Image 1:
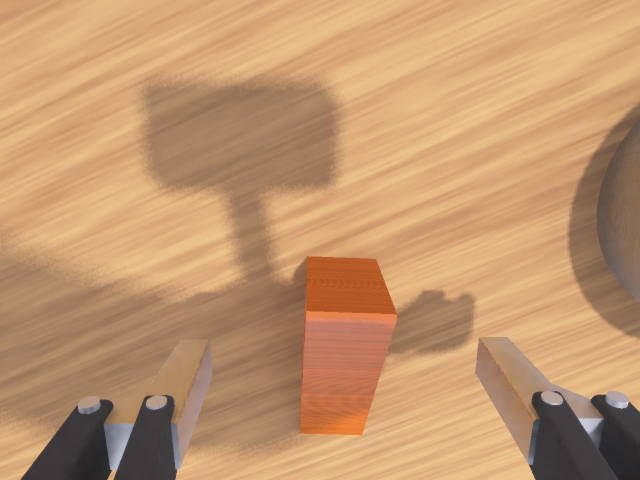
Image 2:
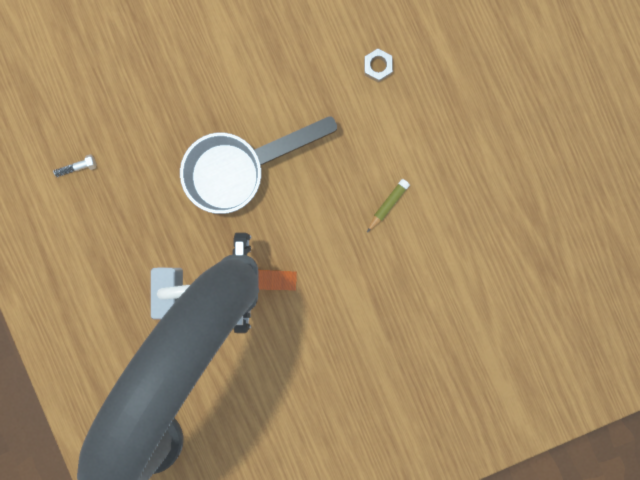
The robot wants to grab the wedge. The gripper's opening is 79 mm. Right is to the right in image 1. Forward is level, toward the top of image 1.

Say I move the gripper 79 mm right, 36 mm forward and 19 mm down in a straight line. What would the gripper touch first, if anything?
The wedge
